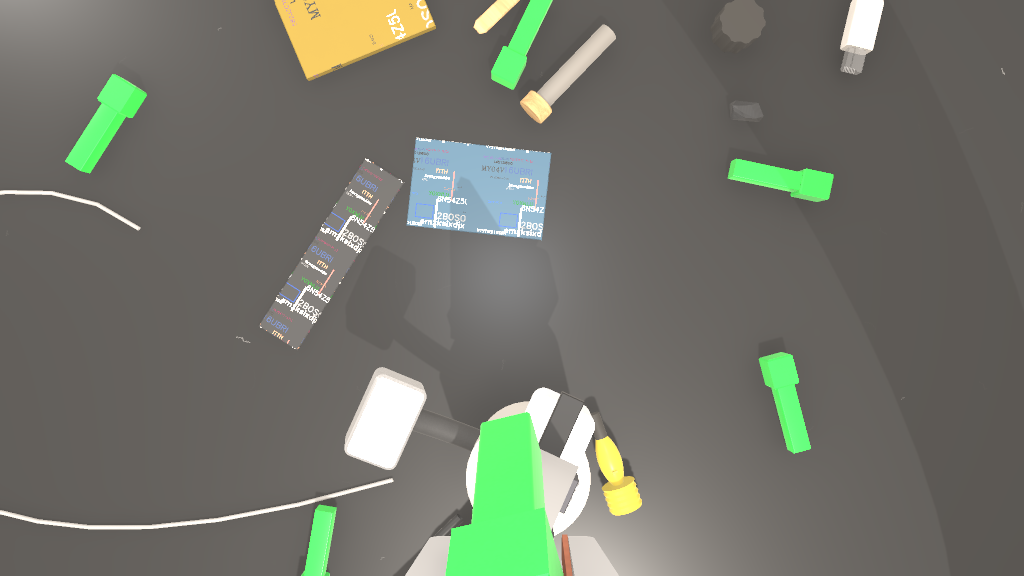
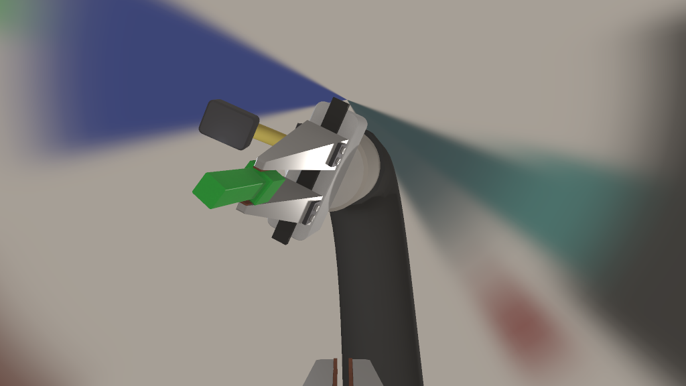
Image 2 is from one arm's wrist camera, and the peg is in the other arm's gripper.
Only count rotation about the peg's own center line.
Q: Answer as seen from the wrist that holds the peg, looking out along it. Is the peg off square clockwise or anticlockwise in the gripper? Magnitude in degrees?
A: 15° anticlockwise
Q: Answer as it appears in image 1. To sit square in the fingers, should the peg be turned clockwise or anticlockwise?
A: clockwise
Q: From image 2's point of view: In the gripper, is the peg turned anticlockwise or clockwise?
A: clockwise
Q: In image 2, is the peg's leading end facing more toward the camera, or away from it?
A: toward
